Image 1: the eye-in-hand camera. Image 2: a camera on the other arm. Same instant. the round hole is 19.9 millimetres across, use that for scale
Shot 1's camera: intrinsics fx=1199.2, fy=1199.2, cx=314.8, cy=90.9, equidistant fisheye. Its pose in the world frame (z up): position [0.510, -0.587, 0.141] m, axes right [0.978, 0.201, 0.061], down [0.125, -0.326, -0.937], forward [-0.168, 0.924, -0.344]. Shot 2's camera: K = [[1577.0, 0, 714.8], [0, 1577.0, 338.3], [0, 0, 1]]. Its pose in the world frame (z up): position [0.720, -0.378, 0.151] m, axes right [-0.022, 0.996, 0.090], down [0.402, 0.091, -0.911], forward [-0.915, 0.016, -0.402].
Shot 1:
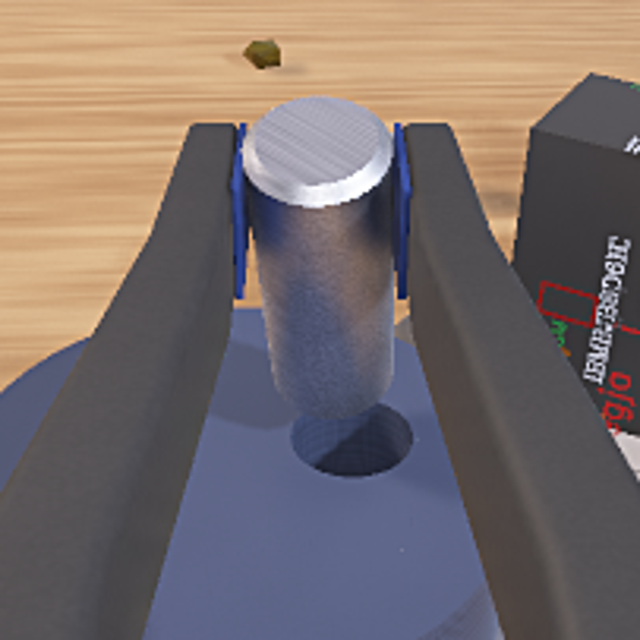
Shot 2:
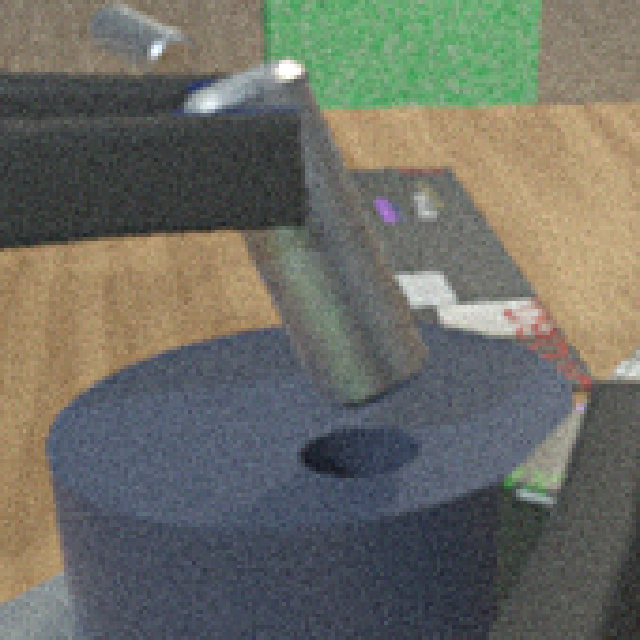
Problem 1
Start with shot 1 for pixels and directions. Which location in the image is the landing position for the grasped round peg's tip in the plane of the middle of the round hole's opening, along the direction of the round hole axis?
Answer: (333, 422)
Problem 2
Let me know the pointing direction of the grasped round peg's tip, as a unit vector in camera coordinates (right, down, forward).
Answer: [0.05, 0.73, 0.69]
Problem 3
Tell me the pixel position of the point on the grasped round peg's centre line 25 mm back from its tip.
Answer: (326, 278)
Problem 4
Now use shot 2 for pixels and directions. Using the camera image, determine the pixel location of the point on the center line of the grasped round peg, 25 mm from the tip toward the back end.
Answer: (315, 248)
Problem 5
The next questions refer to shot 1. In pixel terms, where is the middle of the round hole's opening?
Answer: (351, 436)
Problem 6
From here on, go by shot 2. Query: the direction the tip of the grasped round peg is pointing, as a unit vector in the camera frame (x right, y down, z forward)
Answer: [0.32, 0.88, 0.35]
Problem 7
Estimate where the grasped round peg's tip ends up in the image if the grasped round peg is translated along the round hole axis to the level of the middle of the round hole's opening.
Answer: (382, 442)
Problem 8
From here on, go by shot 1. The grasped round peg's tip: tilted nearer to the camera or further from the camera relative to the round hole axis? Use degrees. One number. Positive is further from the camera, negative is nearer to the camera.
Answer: 19
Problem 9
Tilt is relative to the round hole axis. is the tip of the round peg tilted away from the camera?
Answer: yes
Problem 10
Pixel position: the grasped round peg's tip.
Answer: (333, 373)
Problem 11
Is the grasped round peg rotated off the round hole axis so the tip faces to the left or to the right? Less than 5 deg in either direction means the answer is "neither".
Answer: neither
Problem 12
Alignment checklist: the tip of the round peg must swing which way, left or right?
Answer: left
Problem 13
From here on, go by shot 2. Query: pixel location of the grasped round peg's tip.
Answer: (377, 385)
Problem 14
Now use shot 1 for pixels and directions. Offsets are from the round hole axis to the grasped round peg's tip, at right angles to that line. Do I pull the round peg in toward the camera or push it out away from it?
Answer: Pull it in toward the camera, 3.3 mm.
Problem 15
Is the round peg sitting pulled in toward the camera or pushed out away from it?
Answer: Pushed out away from the camera, 3.3 mm.
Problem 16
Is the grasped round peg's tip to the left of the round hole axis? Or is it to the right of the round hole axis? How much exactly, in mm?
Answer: 3.1 mm left
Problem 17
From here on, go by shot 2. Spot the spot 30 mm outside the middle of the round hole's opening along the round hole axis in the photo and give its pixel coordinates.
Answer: (346, 278)
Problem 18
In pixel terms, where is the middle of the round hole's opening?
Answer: (360, 451)
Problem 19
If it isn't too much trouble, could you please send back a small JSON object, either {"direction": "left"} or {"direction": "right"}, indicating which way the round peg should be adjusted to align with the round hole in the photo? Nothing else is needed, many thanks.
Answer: {"direction": "left"}
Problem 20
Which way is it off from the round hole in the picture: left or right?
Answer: Right
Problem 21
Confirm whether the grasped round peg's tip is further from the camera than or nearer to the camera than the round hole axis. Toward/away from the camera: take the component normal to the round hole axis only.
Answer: Further
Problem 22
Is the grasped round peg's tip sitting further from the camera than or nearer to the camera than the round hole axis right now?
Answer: Further
